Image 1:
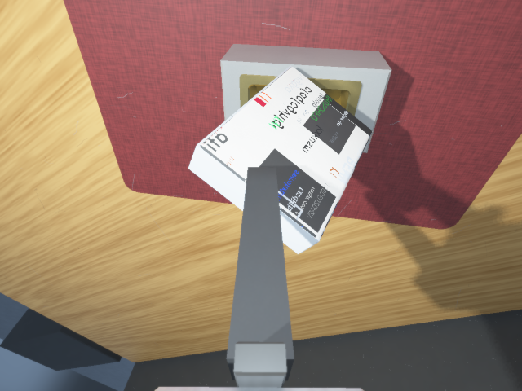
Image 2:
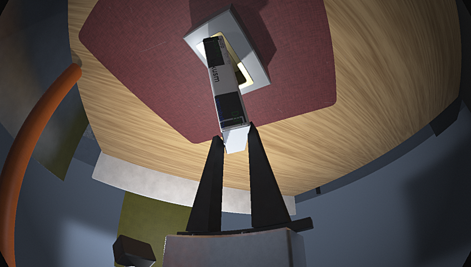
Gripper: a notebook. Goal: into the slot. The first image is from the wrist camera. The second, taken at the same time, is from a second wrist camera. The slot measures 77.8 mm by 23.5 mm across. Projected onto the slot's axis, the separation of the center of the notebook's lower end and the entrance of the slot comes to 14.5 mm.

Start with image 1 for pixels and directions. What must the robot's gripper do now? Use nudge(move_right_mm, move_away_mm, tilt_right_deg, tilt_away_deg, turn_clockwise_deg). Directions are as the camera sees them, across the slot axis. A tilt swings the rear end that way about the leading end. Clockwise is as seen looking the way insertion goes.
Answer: nudge(-20.4, 0.1, 22, -2, -27)

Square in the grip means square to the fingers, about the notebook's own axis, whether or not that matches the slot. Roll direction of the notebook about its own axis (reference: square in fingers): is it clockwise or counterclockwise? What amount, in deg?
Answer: 26° clockwise
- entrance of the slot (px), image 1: (297, 103)
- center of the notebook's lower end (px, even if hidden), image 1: (324, 109)
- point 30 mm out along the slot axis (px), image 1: (296, 119)
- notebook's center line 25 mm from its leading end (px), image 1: (311, 125)
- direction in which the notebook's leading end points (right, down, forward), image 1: [0.48, -0.63, 0.61]
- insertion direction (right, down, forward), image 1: [0.12, -0.65, 0.75]
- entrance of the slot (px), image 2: (226, 65)
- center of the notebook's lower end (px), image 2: (215, 60)
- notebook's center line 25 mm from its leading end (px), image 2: (219, 74)
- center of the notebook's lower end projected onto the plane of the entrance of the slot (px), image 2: (216, 54)
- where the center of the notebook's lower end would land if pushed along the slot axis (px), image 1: (323, 101)
